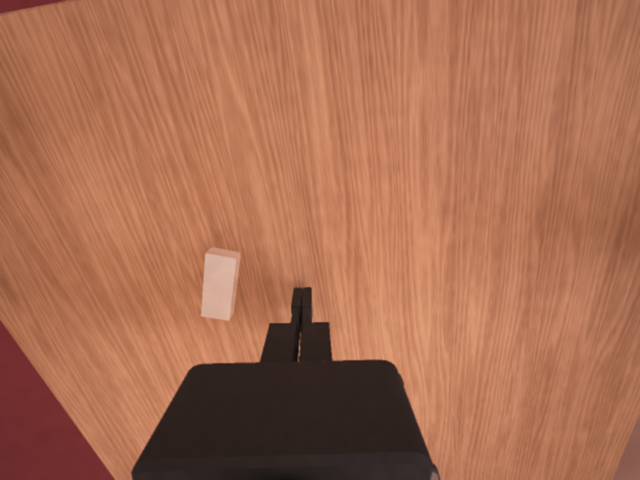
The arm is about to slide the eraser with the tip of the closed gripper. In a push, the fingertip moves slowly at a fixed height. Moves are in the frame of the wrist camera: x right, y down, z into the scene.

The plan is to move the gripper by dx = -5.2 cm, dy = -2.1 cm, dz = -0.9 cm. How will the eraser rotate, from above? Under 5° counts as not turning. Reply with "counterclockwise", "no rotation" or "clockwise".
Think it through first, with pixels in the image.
The push goes from (303, 299) to (227, 272).
In the image, it goes mostly left.
The center of mass is at (220, 284).
The push's line passes above the center of mass.
Pushing left, above the center of mass, turns it counterclockwise.
Answer: counterclockwise
